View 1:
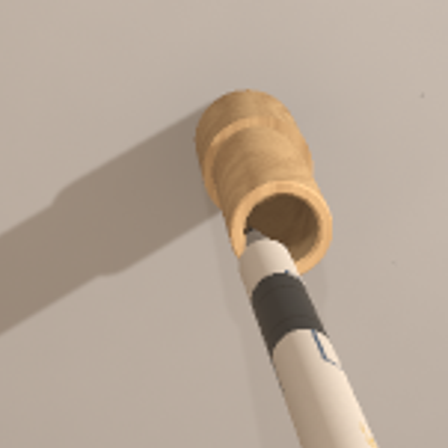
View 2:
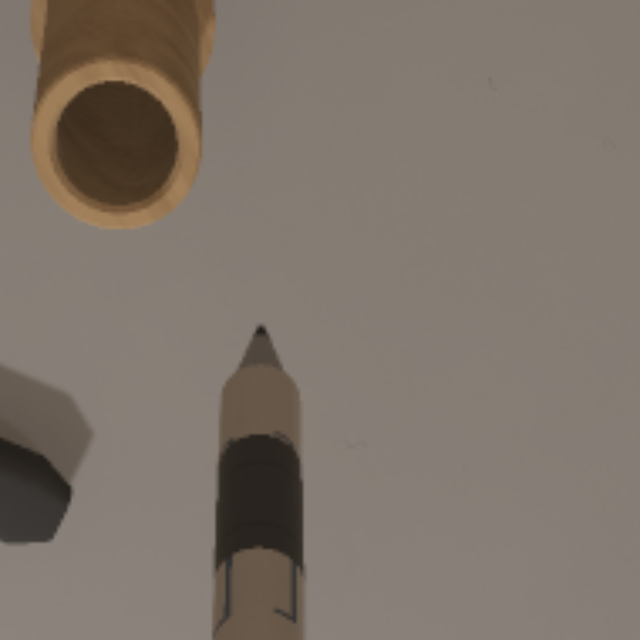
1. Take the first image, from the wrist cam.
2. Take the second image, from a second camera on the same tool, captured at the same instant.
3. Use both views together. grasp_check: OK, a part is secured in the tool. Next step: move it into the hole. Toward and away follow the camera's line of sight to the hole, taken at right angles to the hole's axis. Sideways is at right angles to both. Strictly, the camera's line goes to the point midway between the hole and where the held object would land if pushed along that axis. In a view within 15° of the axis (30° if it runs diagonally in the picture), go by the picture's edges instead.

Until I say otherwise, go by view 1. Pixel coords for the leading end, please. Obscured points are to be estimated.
(250, 229)

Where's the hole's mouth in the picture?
(281, 231)

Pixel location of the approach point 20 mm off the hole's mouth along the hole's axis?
(296, 271)

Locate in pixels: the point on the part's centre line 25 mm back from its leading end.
(275, 290)

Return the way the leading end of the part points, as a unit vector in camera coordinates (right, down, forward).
[0.00, -0.40, 0.92]

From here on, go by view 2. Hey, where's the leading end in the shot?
(260, 328)

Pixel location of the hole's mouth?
(116, 146)

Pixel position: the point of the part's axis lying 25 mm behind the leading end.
(259, 455)

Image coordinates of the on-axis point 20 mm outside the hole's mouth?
(112, 222)

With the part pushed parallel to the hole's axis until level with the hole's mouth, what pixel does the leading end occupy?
(252, 190)

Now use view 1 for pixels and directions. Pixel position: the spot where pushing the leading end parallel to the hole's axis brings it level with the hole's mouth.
(229, 165)

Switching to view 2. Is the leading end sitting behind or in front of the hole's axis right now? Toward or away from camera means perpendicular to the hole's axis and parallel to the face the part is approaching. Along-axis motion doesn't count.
behind

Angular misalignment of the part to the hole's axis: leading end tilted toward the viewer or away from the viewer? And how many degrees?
1° toward

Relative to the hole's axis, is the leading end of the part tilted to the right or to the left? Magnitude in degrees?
2° right

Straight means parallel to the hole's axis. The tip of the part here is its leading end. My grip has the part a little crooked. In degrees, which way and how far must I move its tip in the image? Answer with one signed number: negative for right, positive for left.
2°

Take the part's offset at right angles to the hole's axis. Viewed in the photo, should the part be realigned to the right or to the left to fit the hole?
Left

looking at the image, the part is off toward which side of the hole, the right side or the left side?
the right side

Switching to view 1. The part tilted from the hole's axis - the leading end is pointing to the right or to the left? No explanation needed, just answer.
left

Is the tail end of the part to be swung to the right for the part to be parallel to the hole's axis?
no
